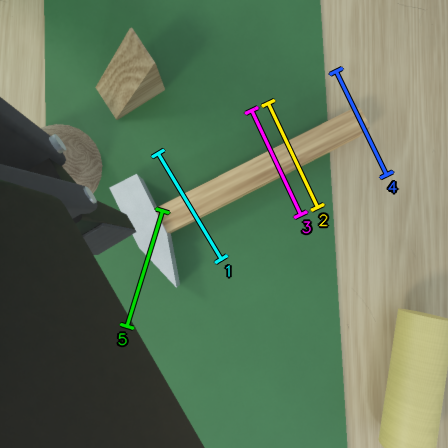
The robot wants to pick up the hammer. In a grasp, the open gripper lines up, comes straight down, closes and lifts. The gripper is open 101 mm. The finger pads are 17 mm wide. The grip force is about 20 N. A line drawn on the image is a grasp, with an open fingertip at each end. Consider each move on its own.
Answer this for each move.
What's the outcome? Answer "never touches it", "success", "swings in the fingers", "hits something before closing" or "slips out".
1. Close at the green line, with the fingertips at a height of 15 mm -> hits something before closing
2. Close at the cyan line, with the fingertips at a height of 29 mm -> never touches it
